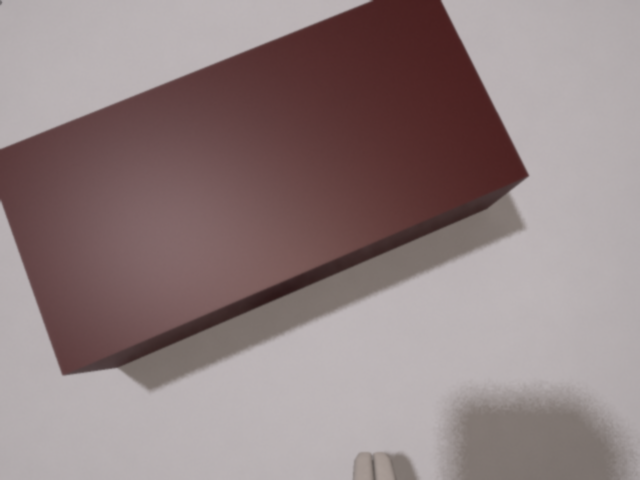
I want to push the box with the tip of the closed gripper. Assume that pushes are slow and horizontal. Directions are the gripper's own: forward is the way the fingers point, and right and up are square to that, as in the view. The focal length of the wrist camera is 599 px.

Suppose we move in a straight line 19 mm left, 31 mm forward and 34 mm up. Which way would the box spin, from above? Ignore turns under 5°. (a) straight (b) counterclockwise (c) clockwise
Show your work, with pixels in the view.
The push goes from [371, 457] to [277, 221].
In the view, it goes mostly up.
The center of mass is at [263, 185]. Projected to the push's height, it's at [260, 177].
The push's line passes through the center of mass.
Pushing up, through the center of mass, slides it with almost no turn.
Answer: a

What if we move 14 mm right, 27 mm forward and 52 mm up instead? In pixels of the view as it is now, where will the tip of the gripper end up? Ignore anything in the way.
[455, 147]

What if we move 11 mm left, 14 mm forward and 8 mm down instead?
[314, 427]

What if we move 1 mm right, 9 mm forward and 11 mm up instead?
[375, 382]
